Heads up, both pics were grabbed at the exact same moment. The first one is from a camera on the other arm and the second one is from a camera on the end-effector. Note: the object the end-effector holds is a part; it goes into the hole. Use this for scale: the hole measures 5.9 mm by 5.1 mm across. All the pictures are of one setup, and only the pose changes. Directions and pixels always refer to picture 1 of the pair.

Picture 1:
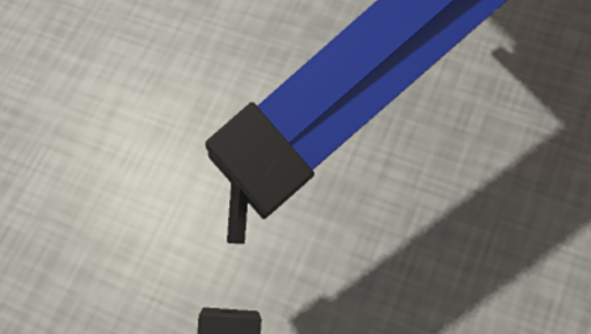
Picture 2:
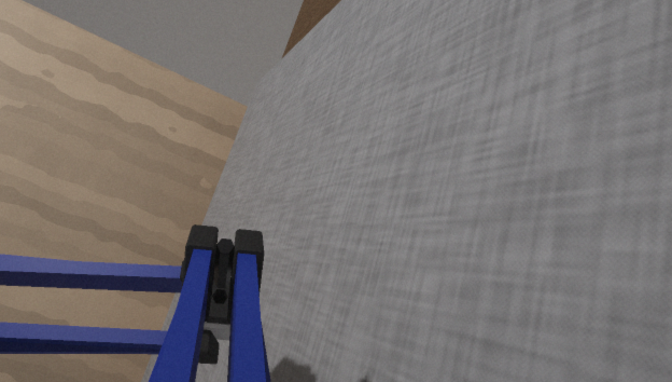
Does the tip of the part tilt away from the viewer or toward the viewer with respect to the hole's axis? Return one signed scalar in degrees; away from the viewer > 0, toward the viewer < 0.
0.0
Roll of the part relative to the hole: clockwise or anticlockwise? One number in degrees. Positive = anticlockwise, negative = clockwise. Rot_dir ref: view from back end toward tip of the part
0.0
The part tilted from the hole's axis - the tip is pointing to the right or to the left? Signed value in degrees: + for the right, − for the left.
0.0

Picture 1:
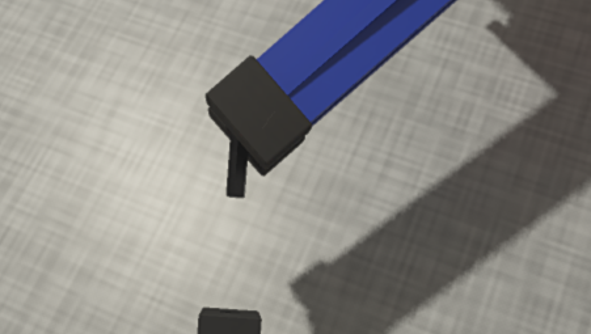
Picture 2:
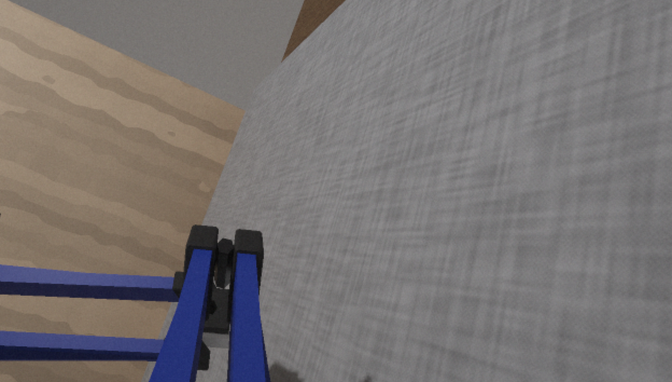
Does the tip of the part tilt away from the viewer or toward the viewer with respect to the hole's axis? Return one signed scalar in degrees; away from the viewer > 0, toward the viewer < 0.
0.0
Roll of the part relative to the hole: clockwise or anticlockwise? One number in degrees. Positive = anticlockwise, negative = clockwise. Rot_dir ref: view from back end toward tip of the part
-8.7
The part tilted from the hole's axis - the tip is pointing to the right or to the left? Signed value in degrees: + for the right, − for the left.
0.0

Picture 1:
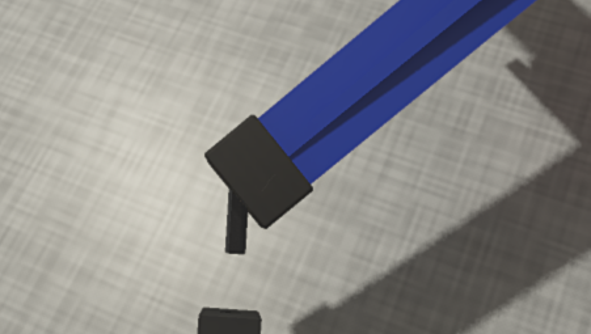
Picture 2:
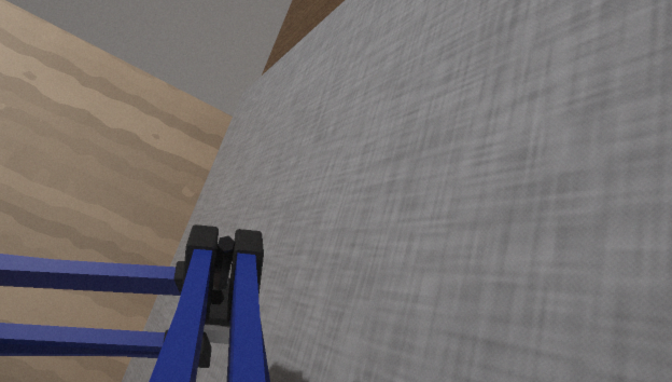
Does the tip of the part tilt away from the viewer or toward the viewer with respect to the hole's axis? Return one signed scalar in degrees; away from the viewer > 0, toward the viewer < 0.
1.9
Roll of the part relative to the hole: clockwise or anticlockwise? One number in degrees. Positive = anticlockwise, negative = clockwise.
20.9
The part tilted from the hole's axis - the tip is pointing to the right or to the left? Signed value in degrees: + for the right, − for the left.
0.8

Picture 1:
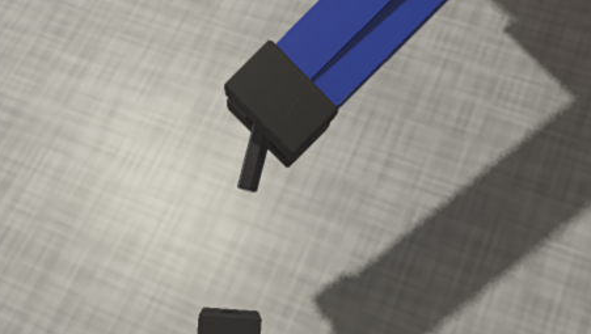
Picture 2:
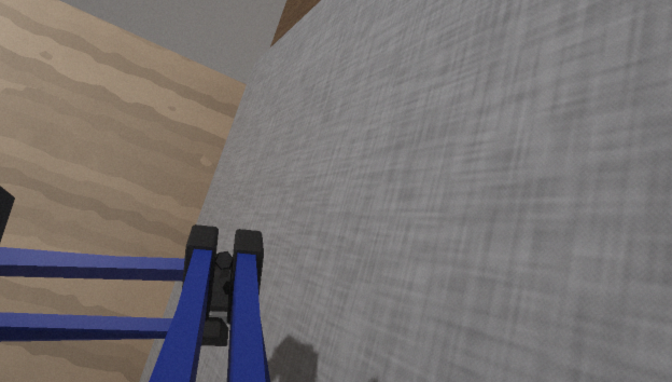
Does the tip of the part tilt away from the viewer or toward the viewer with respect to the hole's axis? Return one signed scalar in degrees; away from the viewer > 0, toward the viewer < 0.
0.0
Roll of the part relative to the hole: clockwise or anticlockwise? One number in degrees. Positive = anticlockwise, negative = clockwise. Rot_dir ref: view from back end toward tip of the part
13.0
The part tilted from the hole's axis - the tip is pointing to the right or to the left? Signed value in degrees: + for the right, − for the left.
-10.1

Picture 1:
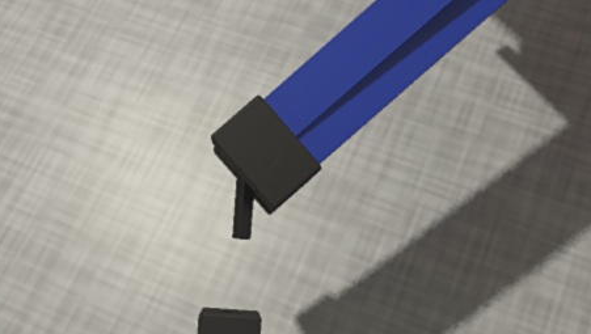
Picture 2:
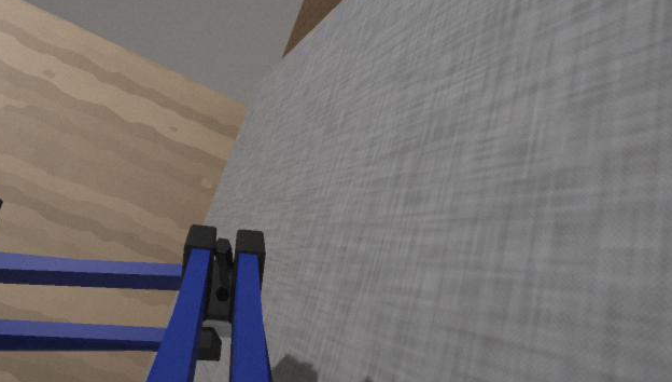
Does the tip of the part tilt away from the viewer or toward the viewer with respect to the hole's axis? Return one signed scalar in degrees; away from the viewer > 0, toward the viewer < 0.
5.5
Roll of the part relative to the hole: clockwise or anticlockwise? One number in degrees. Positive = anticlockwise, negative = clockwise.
-4.8
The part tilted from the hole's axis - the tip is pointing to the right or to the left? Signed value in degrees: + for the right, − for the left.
0.0

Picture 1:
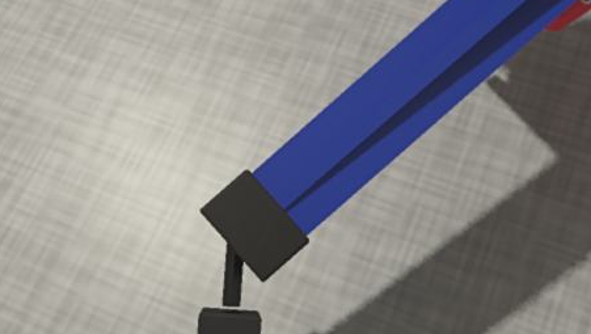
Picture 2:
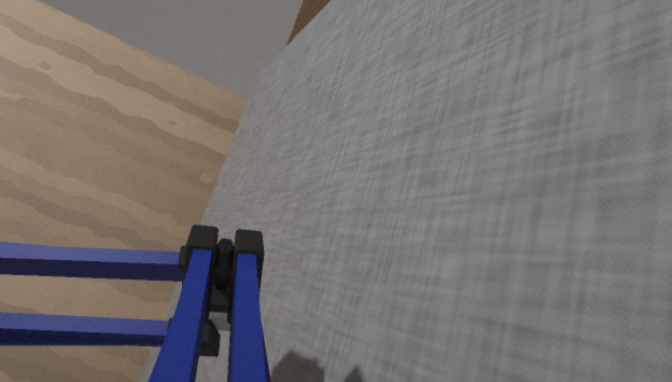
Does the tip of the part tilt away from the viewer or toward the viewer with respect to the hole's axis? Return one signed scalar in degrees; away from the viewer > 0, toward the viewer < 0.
0.0
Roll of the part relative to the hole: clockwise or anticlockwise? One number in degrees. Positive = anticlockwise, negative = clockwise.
0.0
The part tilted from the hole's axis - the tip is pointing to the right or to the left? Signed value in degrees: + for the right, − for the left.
0.0
